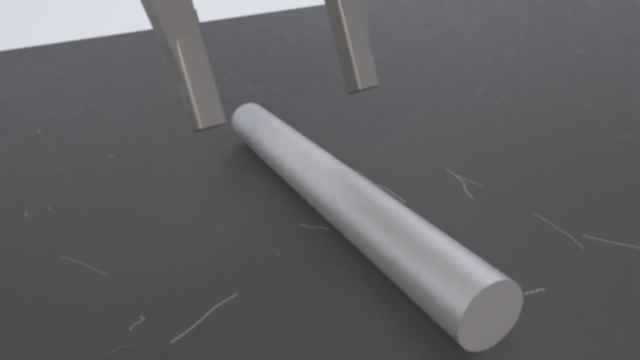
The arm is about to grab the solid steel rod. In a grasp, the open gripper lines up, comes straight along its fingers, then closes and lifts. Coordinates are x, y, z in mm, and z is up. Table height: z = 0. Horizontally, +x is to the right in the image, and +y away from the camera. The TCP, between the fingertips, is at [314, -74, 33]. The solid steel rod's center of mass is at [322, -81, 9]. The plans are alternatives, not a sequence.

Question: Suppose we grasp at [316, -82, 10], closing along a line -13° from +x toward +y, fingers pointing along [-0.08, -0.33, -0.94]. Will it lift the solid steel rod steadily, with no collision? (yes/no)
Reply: no

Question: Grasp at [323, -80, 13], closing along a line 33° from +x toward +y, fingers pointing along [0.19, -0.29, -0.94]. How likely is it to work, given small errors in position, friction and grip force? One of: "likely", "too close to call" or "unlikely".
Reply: too close to call

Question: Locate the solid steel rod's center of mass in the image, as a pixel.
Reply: [324, 181]

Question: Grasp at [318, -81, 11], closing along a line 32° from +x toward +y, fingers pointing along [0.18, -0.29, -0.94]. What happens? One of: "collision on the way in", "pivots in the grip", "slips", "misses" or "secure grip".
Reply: secure grip

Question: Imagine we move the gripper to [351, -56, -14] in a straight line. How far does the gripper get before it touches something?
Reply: About 31 mm

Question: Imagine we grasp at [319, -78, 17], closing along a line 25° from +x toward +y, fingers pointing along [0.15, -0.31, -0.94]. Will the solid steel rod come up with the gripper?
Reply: No

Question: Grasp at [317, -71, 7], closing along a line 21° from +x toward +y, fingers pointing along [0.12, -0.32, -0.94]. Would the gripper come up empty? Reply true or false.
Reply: false
